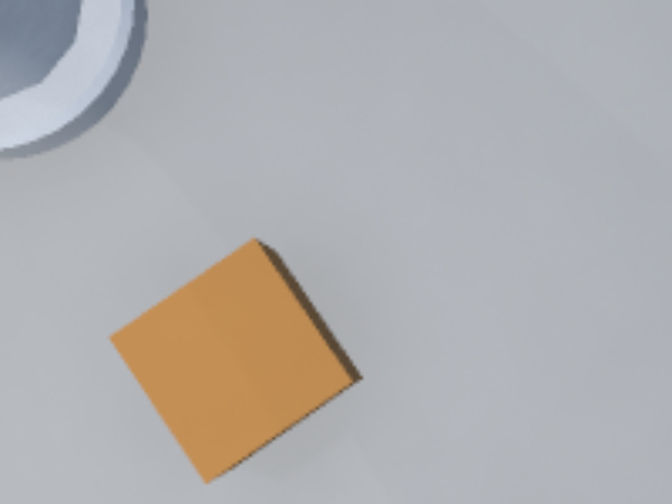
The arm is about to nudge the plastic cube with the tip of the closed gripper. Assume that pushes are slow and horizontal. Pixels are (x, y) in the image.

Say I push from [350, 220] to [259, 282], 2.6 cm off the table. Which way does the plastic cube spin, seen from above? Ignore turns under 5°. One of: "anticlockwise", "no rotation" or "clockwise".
anticlockwise

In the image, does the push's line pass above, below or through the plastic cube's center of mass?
Above it

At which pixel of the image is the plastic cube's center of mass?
[243, 359]

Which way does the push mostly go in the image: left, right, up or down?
left
